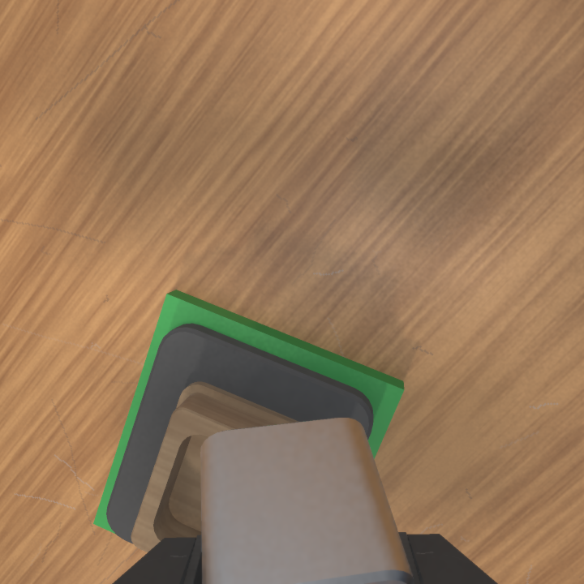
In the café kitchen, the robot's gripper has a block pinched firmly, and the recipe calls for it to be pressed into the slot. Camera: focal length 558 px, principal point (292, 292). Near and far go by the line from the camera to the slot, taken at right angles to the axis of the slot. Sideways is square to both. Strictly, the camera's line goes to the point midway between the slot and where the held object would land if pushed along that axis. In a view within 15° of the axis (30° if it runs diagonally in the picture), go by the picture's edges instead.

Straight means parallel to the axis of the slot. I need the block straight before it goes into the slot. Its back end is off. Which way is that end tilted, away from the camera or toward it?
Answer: Away from the camera.
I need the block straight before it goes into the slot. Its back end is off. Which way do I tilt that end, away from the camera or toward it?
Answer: Toward the camera.
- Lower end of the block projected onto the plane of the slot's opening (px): (297, 437)
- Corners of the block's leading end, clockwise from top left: (203, 432), (359, 415), (351, 509), (216, 527)
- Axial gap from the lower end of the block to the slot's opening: 17.3 mm
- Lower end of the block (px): (283, 474)
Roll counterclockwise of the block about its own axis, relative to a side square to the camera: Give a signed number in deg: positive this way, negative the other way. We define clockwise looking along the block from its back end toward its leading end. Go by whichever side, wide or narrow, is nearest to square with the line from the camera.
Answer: -5
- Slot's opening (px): (226, 510)
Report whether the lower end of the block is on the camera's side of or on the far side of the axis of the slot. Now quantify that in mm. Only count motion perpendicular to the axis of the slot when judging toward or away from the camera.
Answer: 24.6 mm to the camera's side
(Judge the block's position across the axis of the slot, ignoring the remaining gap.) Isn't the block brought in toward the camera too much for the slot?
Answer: Yes
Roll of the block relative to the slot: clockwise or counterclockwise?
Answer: Counterclockwise
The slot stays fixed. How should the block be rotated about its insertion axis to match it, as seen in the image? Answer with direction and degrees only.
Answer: clockwise 20 degrees
